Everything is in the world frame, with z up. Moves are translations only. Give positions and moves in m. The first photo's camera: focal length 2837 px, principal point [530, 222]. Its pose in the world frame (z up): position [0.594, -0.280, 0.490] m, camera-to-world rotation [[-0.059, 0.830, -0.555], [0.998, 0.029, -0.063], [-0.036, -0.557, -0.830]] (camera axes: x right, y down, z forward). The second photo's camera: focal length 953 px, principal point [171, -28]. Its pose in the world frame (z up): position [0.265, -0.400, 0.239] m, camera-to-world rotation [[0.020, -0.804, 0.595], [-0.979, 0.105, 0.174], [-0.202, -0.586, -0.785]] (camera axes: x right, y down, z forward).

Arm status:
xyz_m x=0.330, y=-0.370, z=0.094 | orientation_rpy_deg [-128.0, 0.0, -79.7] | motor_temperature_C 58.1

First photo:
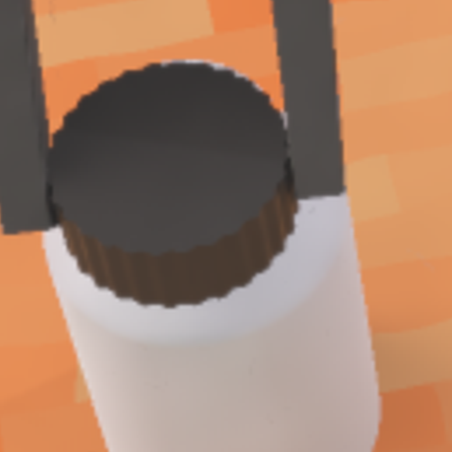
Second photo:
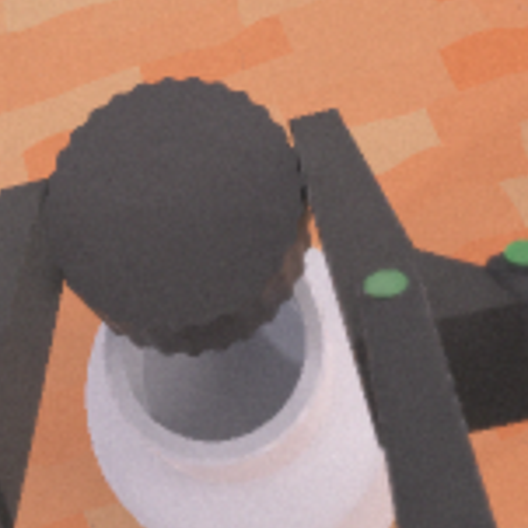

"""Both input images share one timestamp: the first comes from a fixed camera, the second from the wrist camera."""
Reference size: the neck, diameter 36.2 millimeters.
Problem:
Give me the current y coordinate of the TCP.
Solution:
-0.370 m
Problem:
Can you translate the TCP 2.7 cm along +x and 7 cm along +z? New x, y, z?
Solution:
x=0.357, y=-0.370, z=0.164
